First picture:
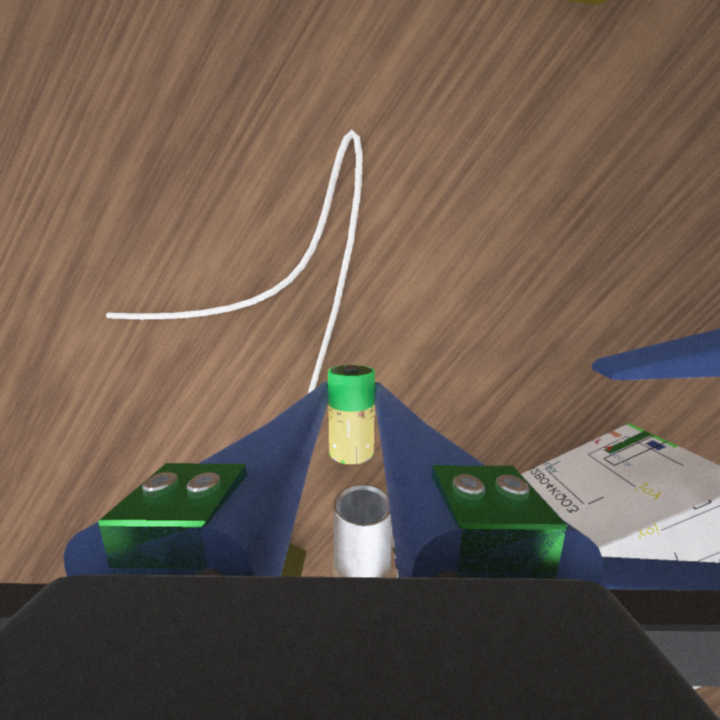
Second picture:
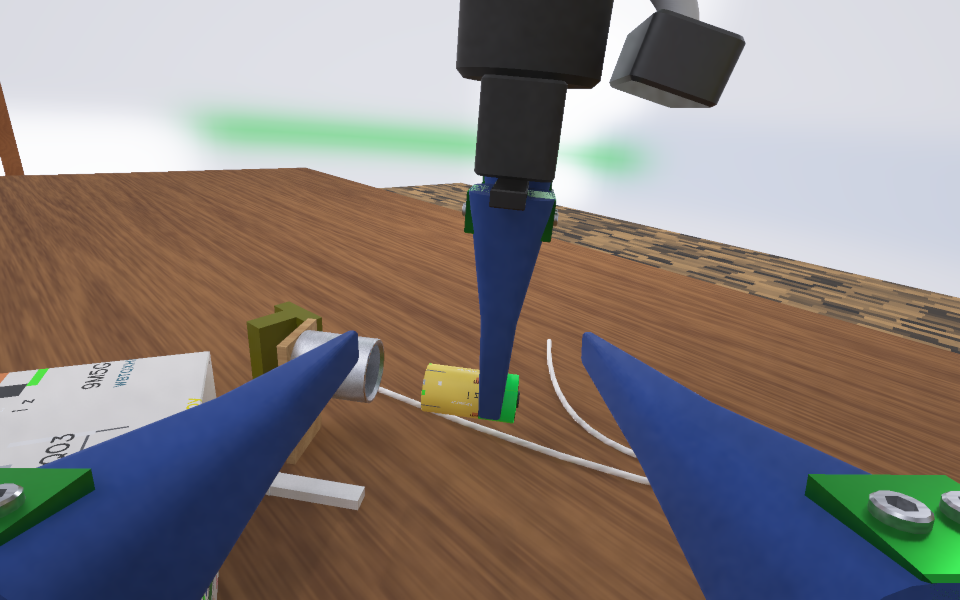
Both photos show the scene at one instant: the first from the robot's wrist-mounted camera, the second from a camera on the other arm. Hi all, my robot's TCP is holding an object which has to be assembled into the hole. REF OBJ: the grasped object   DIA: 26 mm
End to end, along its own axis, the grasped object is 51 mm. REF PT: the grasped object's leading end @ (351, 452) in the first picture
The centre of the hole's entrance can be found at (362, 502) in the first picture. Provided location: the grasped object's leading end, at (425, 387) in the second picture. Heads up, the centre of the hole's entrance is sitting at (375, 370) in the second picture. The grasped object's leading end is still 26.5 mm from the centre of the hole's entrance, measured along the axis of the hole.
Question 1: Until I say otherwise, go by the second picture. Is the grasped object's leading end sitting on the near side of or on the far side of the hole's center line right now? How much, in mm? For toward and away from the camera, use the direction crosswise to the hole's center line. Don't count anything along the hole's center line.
11 mm to the far side
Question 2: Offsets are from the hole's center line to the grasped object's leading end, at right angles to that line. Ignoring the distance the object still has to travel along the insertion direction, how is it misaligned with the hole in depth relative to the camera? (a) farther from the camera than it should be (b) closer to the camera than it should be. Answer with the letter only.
a
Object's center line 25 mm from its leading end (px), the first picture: (351, 412)
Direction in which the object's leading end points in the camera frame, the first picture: [0.00, 0.97, 0.22]
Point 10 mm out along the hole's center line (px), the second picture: (393, 373)
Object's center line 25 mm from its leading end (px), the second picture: (470, 393)
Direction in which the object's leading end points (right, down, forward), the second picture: [-0.99, -0.12, 0.08]
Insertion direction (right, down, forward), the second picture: [-0.99, -0.12, 0.08]
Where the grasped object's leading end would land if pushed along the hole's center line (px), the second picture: (378, 380)
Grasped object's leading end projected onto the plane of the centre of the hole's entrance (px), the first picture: (351, 491)
